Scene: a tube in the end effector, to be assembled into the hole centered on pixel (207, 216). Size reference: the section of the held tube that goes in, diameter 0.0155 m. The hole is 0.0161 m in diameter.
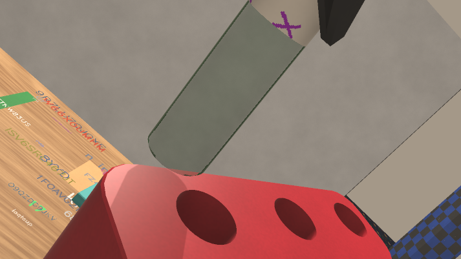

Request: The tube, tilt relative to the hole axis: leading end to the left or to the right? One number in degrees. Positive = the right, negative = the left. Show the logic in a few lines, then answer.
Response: Leading end at (175, 154)
30 mm back along its center line: (251, 57)
If it were straight, that would be at (251, 57)
The difference has a component of 0.0 px to the left
At about 4.64 px/mm, that's 0.0 / 4.64 = 0.0 mm
Its back end leans asin(0.0 / 30) = 0° that way
=> 0
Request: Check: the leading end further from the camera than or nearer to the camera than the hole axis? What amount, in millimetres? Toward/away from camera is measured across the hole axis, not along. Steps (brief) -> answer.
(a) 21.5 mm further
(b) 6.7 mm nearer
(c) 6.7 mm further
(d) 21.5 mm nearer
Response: Leading end at (175, 154), hole at (207, 216)
Gap along the axis ≈ 3.7 mm
Pushed straight in, it lands at (167, 165)
Its miss has a component of 16.1 px further from the camera
Scale that way ≈ 2.41 px/mm
Offset = 16.1 / 2.41 = 6.7 mm
=> c
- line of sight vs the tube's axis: 60 deg
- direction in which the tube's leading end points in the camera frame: [-0.63, 0.73, 0.25]
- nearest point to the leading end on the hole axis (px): (216, 205)
